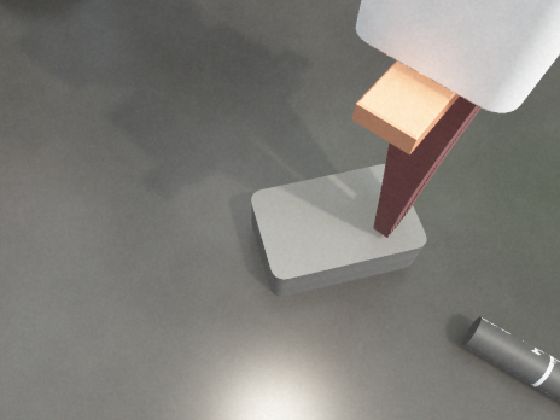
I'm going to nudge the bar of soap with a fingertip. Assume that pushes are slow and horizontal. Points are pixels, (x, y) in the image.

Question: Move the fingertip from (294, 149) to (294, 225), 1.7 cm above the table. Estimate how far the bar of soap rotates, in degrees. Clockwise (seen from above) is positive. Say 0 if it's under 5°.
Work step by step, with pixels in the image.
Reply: In the image, it goes mostly down.
The center of mass is at (334, 229). Projected to the push's height, it's at (335, 224).
The push's line passes left of the center of mass.
Pushing down, left of the center of mass, turns it counterclockwise.
Answer: -31
